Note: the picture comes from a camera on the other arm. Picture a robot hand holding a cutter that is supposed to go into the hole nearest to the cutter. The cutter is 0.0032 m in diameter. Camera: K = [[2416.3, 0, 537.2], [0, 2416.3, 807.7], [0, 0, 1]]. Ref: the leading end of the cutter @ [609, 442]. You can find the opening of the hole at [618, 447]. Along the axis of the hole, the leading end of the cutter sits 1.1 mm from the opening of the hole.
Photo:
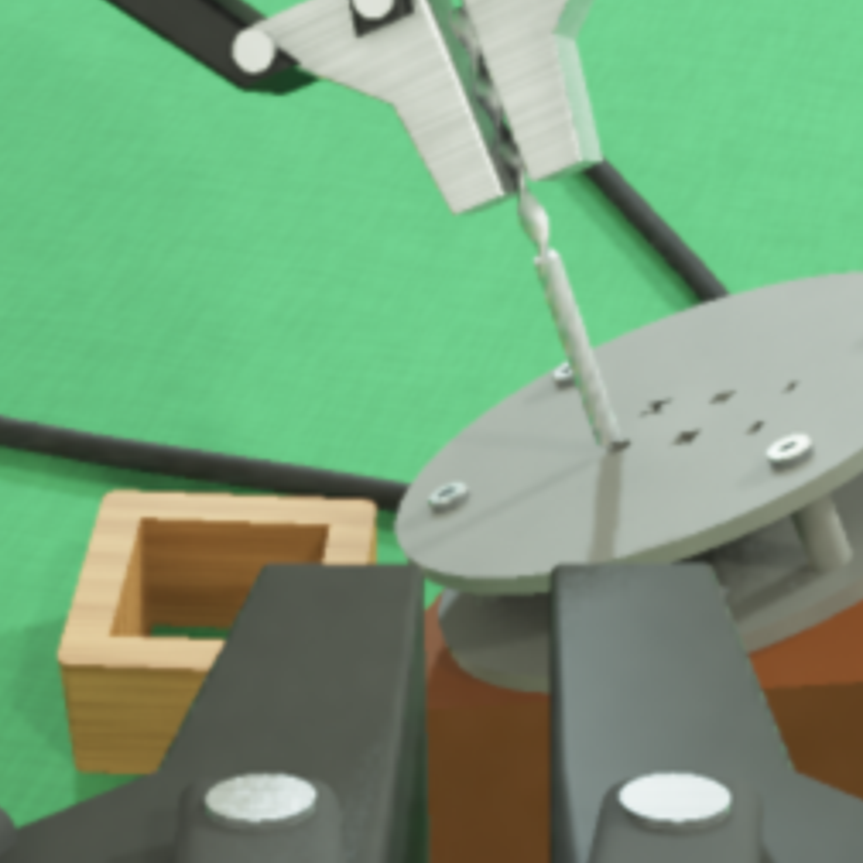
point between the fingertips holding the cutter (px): [529, 187]
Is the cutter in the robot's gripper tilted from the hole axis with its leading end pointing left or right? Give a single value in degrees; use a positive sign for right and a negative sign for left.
-3
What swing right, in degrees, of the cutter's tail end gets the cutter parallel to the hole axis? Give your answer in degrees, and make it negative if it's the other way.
-3
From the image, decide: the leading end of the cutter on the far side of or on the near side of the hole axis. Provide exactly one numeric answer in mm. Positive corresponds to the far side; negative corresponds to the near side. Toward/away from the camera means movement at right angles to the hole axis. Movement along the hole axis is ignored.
-0.1
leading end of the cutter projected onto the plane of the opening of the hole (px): [612, 449]
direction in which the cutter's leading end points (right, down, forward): [0.32, 0.82, 0.47]
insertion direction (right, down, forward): [0.37, 0.81, 0.46]
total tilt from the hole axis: 3°
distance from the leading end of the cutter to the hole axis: 0.8 mm
